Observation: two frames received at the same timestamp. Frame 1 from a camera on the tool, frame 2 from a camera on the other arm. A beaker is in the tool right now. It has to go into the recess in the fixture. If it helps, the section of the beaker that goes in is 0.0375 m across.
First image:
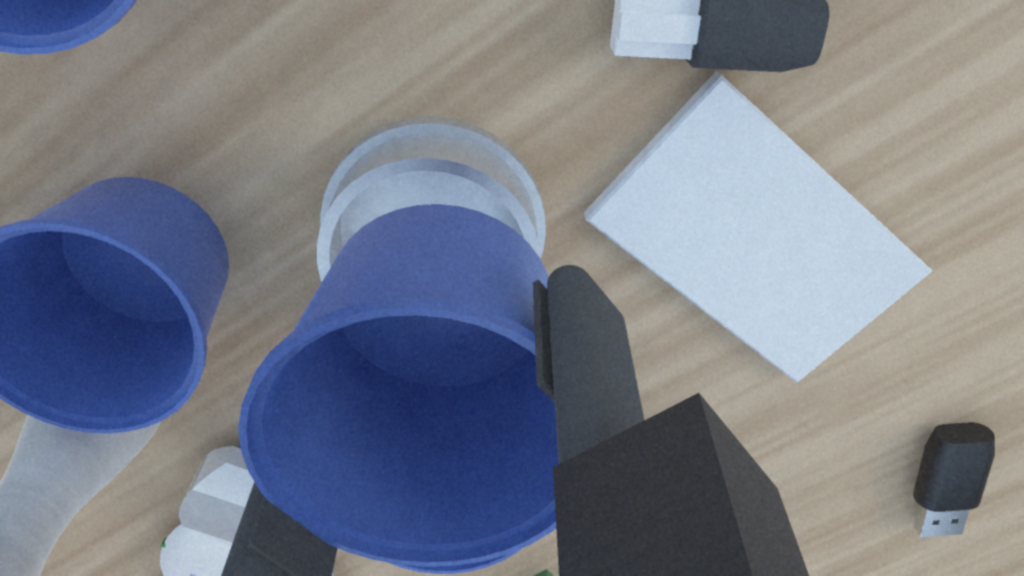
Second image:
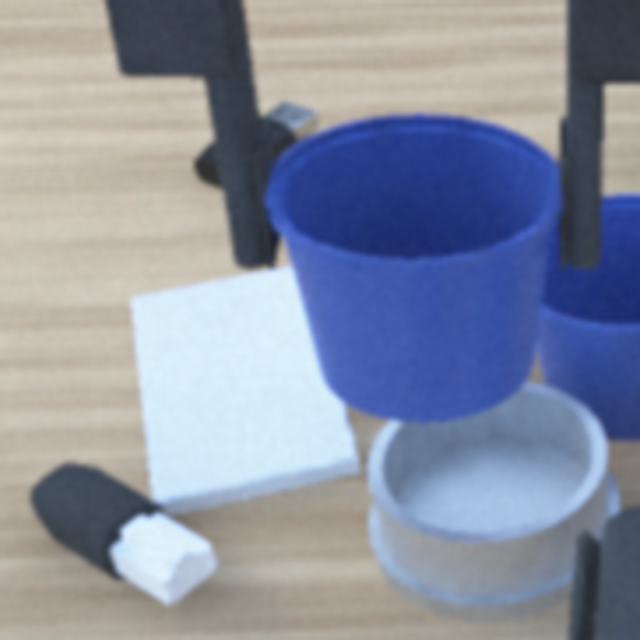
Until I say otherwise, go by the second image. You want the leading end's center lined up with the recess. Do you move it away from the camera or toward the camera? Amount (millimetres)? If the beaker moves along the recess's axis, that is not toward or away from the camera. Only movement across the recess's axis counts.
away, 3 mm

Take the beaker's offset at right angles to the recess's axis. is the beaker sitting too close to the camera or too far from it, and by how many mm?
too close to the camera, 3 mm

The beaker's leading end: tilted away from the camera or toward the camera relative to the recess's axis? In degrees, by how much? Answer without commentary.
toward, 2 degrees

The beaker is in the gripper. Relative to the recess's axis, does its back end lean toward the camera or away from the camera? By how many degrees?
away, 2 degrees

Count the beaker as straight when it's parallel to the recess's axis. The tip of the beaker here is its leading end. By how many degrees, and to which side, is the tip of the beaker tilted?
4° to the left

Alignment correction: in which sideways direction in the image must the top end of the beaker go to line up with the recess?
Left

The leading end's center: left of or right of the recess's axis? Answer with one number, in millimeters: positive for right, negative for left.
-8

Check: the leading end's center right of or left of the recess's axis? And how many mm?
left, 8 mm
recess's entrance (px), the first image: (429, 263)
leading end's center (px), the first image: (440, 302)
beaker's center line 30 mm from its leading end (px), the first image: (424, 429)
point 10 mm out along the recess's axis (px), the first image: (425, 288)
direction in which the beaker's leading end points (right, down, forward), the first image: [0.00, -0.56, 0.83]
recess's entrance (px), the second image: (488, 456)
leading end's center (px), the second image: (427, 355)
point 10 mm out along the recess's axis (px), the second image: (483, 417)
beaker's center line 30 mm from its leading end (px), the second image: (417, 207)
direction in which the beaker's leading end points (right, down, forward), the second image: [-0.06, 0.76, 0.65]
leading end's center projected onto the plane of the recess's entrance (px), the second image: (446, 471)
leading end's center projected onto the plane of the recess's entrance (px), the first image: (448, 230)

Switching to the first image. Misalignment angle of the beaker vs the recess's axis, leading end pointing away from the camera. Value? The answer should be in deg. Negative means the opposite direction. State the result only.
-5

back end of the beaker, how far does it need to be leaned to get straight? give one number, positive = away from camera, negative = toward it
-5°

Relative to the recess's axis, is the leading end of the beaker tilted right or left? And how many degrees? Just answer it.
right, 1 degree

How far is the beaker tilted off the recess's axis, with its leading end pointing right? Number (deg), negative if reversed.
+1
